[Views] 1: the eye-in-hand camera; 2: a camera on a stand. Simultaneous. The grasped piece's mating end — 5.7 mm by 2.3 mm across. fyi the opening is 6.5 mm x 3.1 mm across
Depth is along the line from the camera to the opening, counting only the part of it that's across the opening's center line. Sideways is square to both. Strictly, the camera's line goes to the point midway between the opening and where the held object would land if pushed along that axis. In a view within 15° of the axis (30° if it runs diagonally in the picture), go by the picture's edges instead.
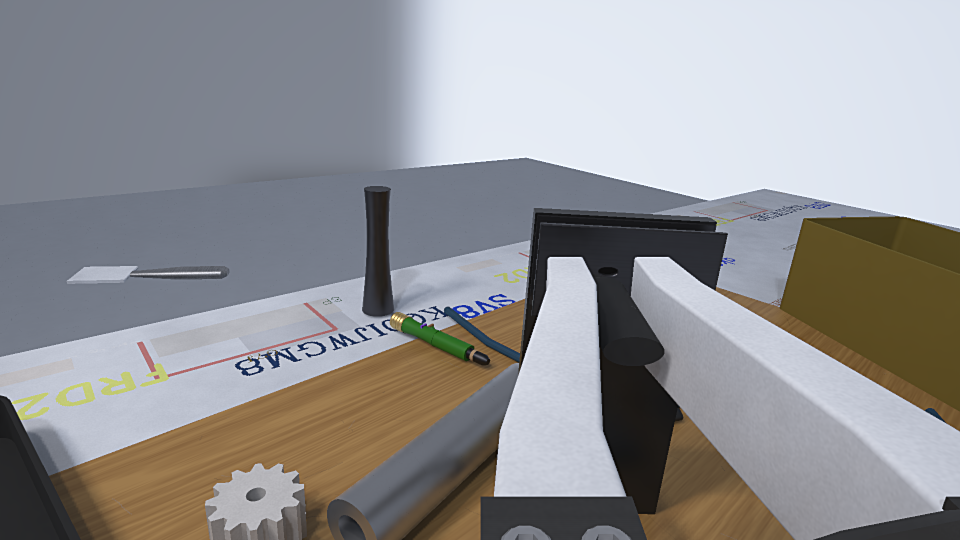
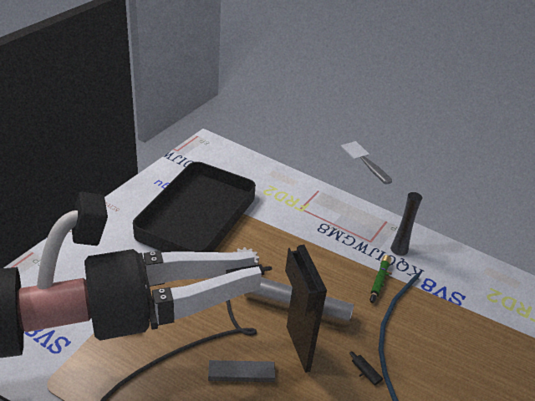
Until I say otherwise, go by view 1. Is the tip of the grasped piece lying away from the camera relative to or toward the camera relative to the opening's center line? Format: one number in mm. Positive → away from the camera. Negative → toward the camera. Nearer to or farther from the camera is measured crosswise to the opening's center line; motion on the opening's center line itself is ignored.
-10.9
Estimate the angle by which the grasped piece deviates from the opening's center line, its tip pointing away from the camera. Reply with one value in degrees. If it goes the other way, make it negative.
0
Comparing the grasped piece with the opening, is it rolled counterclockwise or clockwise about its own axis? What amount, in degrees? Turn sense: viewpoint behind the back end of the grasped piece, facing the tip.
1 degree counterclockwise
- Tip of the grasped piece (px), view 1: [593, 276]
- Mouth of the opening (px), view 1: [608, 271]
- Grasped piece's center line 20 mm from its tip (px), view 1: [608, 303]
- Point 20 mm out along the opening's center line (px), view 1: [622, 295]
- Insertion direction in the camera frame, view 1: [0.00, -0.34, 0.94]
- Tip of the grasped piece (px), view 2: [271, 267]
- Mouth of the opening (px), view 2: [294, 275]
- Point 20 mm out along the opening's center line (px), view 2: [275, 279]
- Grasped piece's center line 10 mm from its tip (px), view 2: [262, 269]
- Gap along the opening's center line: 21.2 mm
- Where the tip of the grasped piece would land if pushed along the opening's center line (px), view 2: [291, 264]
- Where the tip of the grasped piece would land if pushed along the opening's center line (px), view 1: [581, 252]
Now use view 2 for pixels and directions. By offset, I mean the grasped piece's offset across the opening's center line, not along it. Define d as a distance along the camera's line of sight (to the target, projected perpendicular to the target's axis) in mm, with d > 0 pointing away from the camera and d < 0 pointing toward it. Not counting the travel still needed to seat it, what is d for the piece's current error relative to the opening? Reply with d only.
1.9
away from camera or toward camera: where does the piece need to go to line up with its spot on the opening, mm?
toward camera, 1.9 mm
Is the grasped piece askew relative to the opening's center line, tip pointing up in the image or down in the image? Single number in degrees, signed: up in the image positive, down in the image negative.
0
